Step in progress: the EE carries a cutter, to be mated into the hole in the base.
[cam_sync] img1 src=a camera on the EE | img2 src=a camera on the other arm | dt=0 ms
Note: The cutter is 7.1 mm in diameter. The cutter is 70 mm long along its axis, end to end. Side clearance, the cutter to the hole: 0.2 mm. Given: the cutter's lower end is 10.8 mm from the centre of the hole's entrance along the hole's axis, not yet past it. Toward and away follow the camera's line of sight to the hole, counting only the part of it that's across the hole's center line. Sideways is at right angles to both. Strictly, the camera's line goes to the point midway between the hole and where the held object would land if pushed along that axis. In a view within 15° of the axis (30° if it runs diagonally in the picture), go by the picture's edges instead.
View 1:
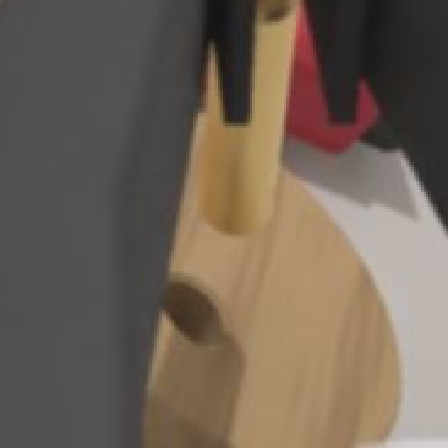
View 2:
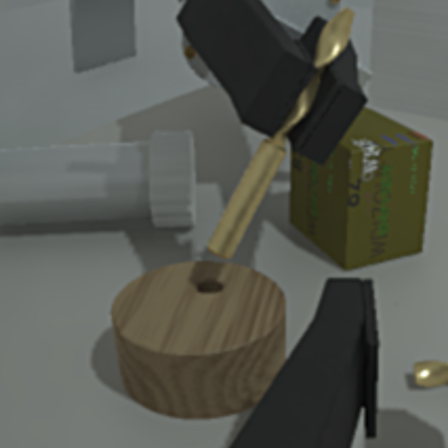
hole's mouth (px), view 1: x=195, y=309
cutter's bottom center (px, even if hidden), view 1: x=235, y=208
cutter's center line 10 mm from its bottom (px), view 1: x=241, y=144
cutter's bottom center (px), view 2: x=217, y=253
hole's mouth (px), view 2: x=209, y=285
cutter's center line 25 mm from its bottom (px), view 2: x=263, y=167
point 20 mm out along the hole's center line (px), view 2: x=206, y=217
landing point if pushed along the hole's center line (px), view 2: x=219, y=290
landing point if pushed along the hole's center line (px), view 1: x=173, y=278
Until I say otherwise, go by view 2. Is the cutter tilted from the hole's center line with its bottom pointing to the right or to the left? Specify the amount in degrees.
30° left
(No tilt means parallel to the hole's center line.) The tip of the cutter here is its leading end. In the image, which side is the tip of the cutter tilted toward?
Left
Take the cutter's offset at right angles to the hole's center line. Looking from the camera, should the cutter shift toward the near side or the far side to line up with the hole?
Far side
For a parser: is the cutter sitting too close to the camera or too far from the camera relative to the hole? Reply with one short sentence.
It is too close to the camera.
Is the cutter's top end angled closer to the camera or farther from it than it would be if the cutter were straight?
It's angled farther from the camera.
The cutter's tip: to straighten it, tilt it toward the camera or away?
Away, by 15°.
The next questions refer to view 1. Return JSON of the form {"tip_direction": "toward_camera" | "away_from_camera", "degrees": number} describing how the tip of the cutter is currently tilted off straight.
{"tip_direction": "away_from_camera", "degrees": 27}
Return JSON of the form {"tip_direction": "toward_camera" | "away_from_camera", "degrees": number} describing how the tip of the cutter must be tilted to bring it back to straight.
{"tip_direction": "toward_camera", "degrees": 27}
